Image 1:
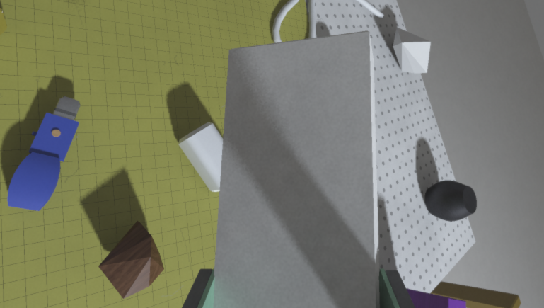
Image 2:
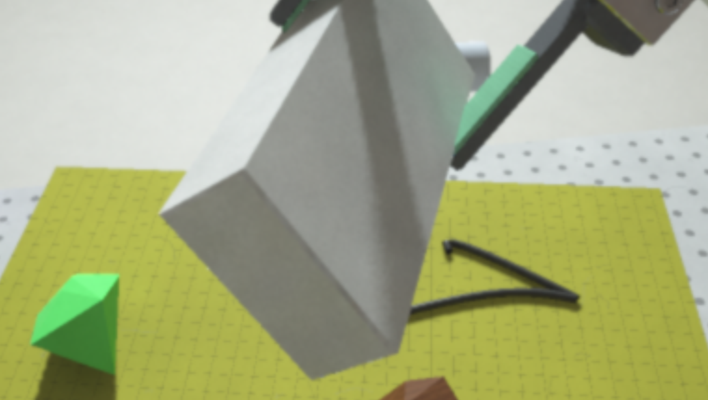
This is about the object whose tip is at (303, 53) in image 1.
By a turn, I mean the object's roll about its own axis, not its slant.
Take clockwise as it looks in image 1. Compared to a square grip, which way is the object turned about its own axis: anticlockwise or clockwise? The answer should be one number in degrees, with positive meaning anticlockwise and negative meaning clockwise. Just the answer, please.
16.6
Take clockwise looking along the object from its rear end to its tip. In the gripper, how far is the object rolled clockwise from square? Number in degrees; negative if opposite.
-16.6
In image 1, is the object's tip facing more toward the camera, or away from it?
away
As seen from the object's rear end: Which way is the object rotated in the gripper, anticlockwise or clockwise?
anticlockwise
